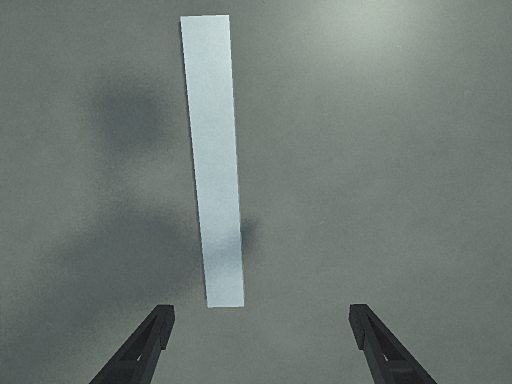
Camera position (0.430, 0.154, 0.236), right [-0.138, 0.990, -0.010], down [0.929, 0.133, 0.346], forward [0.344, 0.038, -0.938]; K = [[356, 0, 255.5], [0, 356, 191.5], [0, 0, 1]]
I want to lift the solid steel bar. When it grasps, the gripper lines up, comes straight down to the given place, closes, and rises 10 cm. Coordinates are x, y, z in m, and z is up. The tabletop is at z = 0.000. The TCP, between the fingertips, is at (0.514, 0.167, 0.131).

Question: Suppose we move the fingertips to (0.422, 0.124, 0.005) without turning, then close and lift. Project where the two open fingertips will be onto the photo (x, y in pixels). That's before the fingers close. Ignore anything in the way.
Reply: (159, 40) and (264, 38)

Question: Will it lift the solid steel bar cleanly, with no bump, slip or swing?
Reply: No.

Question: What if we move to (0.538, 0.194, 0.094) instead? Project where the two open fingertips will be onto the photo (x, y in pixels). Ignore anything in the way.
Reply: (244, 310) and (374, 310)

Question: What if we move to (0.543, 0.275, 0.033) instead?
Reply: (369, 269) and (465, 269)

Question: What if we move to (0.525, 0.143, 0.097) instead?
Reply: (137, 277) and (275, 276)

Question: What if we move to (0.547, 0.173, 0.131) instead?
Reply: (184, 382) and (343, 383)
